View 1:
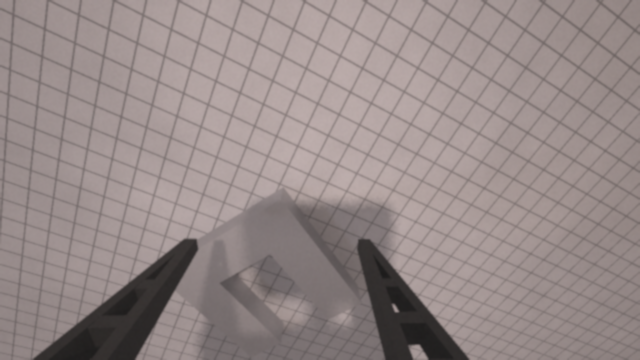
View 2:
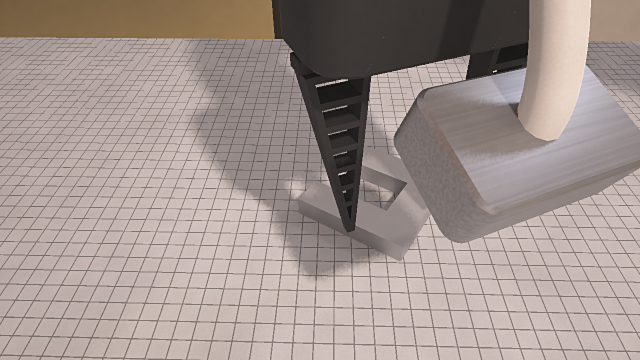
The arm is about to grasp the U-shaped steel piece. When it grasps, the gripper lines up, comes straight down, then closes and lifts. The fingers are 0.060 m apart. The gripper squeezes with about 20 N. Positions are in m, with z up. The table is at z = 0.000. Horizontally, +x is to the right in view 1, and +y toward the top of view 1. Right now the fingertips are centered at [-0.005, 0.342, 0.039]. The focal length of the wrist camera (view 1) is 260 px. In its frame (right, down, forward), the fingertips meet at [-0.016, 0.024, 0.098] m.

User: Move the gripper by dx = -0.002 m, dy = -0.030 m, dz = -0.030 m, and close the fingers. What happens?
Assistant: A finger hits the U-shaped steel piece on the way in.

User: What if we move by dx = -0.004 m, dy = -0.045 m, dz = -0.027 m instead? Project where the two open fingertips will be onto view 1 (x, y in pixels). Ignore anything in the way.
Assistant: [225, 283] and [337, 283]

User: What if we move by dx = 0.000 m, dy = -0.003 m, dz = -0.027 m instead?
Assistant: [221, 215] and [347, 216]
